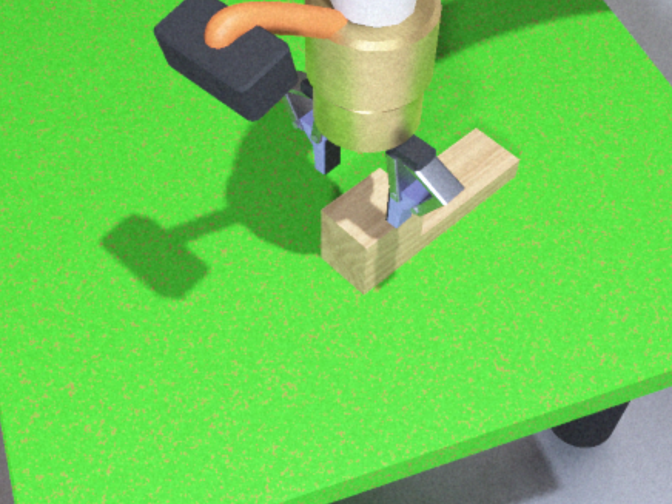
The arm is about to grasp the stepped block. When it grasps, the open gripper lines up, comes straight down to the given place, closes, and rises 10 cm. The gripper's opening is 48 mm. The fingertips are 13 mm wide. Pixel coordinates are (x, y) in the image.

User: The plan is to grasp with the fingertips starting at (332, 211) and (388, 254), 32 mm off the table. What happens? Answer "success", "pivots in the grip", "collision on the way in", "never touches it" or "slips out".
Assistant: success
